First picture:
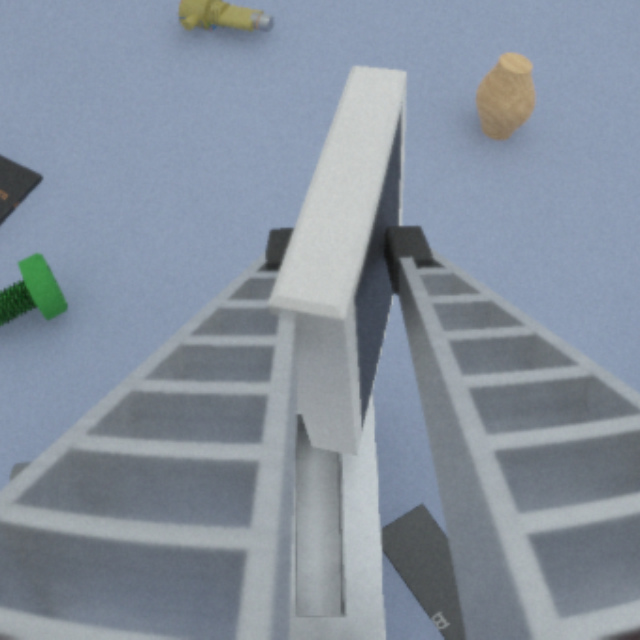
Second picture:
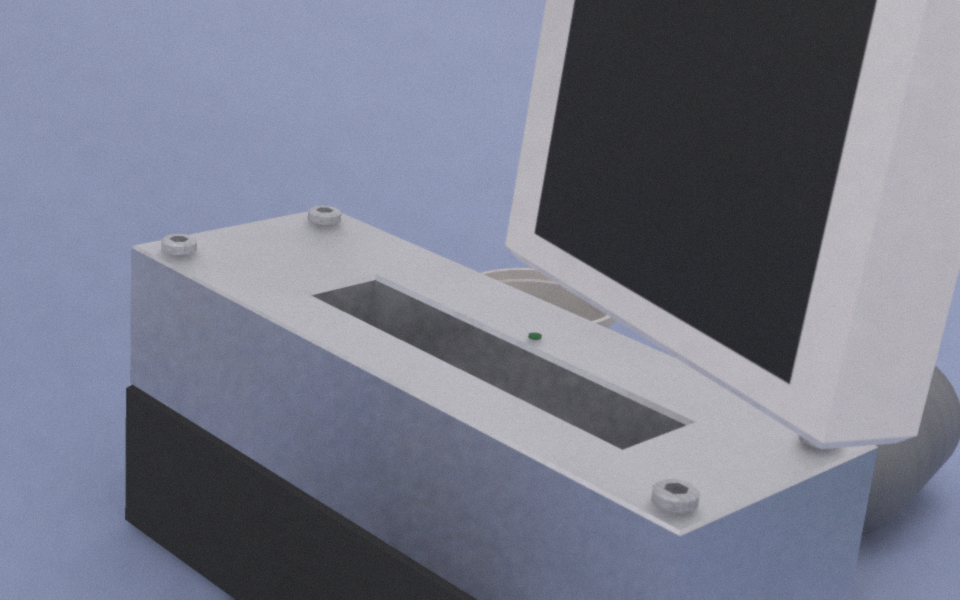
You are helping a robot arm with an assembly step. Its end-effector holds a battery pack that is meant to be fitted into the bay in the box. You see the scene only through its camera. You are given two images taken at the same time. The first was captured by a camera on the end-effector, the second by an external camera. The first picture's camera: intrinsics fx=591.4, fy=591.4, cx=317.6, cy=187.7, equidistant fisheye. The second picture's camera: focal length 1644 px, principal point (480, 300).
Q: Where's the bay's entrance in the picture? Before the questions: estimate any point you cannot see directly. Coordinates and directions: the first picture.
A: (319, 511)

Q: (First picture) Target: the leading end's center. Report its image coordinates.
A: (360, 353)

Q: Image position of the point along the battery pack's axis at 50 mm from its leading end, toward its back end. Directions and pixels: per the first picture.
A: (354, 259)

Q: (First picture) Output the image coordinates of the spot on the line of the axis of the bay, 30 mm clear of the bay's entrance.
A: (321, 490)

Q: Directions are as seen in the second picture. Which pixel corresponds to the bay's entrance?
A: (485, 352)

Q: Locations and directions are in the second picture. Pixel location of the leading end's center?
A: (684, 340)

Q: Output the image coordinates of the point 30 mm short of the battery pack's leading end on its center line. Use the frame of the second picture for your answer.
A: (735, 88)

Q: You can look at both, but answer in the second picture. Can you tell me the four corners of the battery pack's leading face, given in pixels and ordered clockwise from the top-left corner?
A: (517, 258), (581, 258), (895, 443), (821, 449)

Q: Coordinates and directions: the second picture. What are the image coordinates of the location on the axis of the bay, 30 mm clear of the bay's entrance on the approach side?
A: (503, 151)

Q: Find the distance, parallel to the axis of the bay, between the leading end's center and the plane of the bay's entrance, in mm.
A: 20.3 mm

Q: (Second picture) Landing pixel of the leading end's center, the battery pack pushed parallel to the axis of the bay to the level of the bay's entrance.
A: (663, 494)

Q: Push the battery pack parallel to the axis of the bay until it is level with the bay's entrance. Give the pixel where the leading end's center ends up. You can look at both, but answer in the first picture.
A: (355, 379)

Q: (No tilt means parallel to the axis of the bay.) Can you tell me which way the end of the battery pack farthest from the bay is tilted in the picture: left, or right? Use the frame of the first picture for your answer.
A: Left

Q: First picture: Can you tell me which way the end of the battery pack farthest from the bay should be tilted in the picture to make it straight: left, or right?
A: Right

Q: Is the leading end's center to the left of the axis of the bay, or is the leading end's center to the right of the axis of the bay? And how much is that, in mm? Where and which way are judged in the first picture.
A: right, 4.7 mm

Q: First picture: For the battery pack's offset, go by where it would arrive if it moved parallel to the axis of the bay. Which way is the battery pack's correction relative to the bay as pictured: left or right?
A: Left

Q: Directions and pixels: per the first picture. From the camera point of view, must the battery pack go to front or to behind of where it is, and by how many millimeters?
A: To front, 45.8 mm

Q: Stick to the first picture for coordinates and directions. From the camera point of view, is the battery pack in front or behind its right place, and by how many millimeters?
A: Behind, 45.8 mm

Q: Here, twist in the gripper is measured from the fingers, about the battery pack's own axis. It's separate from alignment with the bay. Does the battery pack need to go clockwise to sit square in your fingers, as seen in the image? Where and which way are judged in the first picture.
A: No

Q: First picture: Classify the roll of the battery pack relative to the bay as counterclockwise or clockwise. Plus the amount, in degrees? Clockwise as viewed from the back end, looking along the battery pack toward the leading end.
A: clockwise, 15°

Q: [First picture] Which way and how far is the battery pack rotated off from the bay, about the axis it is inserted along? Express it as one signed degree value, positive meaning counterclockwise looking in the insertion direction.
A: -15°

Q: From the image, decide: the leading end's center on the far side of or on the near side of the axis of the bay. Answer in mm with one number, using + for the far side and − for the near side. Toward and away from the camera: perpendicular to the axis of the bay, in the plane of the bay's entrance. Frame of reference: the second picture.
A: -38.4

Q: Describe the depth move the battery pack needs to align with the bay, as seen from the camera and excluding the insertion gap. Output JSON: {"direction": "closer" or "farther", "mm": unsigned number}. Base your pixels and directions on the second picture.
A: {"direction": "farther", "mm": 38.4}
